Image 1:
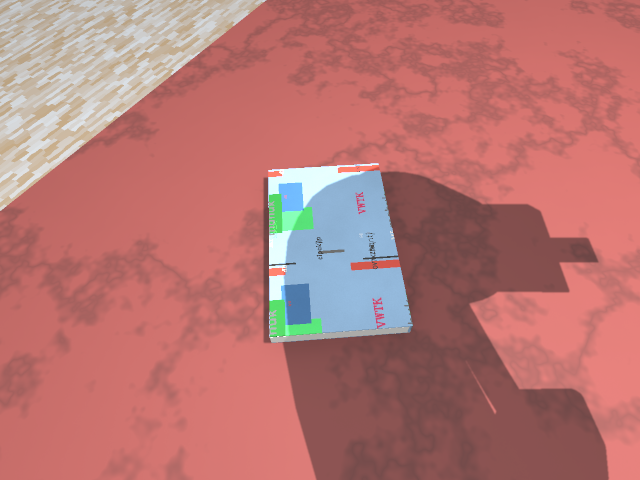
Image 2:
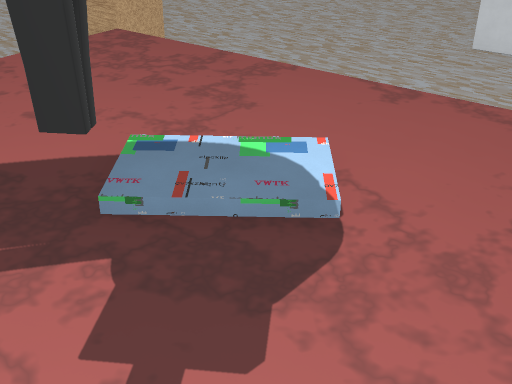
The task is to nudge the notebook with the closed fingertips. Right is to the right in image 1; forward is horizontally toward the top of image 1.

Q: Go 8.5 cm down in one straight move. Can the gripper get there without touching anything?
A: Yes
